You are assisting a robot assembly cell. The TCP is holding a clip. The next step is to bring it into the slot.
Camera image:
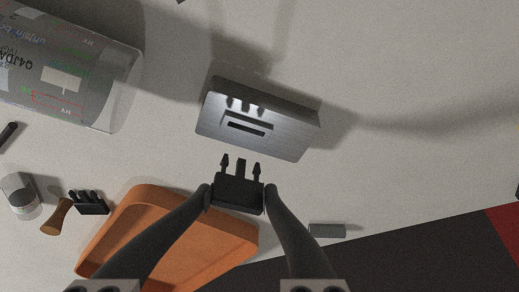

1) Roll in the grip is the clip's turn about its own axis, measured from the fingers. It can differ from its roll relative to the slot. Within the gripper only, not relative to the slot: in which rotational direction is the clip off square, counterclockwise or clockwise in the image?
Clockwise
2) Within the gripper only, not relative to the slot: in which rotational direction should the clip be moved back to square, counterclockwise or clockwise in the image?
Counterclockwise
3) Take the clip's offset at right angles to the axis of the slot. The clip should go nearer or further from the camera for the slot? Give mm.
Nearer, 4.8 mm.
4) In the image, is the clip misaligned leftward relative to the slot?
Yes
